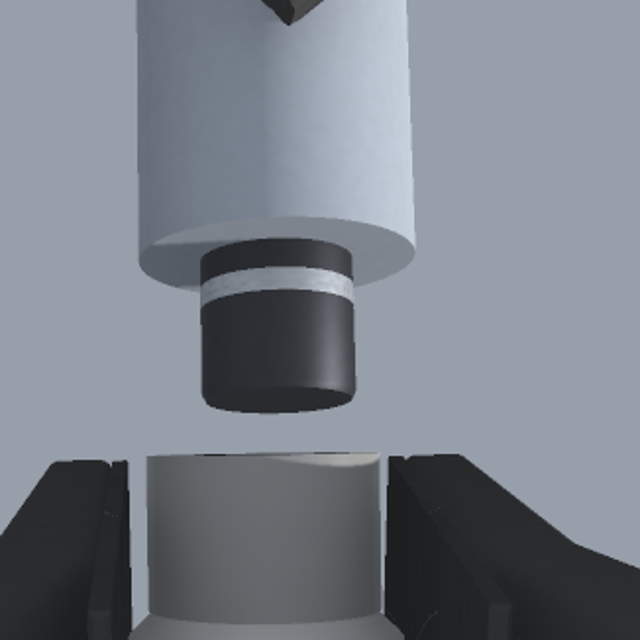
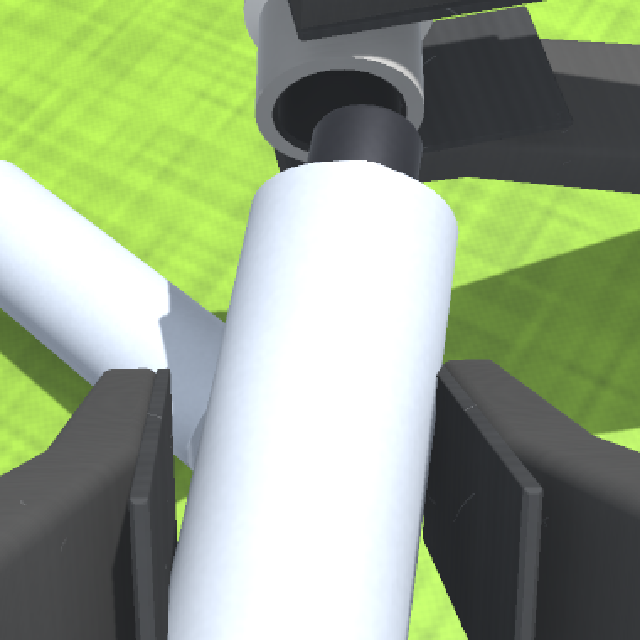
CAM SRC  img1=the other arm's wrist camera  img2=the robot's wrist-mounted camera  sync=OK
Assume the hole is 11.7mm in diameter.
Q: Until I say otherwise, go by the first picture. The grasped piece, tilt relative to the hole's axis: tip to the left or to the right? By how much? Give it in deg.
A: 0 degrees
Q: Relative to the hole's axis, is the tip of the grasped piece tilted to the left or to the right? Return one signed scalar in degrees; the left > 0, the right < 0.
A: 0
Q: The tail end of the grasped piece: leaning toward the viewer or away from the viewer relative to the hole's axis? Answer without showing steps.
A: away
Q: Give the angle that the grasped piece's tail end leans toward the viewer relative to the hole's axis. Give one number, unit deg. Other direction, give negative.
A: -9
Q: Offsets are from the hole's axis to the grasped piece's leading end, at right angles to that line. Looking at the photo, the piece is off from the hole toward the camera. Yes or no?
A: Yes
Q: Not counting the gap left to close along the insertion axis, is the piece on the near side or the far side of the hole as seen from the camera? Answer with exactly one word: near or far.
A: near
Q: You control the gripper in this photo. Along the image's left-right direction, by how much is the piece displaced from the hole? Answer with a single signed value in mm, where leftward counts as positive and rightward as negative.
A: -1.2 mm
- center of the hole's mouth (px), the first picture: [261, 454]
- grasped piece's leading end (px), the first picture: [278, 400]
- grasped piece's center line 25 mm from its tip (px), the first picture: [271, 45]
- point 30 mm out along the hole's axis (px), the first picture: [255, 15]
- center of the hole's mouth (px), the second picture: [339, 115]
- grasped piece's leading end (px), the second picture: [367, 139]
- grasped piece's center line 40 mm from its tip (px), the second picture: [297, 550]
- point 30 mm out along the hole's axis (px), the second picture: [339, 404]
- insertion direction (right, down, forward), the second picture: [0.04, -0.91, 0.40]
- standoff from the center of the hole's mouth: 3.6 mm
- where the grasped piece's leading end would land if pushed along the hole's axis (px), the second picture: [367, 108]
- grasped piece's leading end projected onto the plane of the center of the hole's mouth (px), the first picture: [279, 454]
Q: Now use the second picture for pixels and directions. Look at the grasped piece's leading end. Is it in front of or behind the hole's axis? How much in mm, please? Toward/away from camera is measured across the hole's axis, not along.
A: in front, 0.7 mm
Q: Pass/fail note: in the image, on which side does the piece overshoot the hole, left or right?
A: Right
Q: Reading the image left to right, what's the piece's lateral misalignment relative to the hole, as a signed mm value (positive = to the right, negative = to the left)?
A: +2.6 mm
